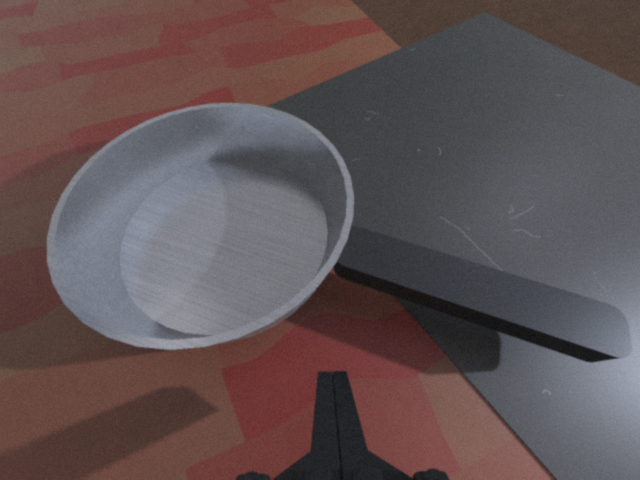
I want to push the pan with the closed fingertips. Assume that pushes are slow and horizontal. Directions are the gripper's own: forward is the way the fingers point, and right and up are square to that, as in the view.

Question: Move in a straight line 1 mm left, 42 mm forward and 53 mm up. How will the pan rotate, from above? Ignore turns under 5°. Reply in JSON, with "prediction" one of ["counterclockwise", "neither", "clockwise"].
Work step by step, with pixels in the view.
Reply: The push goes from (332, 386) to (325, 230).
In the view, it goes mostly up.
The center of mass is at (237, 228). Projected to the push's height, it's at (229, 210).
The push's line passes right of the center of mass.
Pushing up, right of the center of mass, turns it counterclockwise.
Answer: {"prediction": "counterclockwise"}

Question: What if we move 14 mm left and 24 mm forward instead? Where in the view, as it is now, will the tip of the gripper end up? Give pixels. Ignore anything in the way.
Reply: (298, 352)
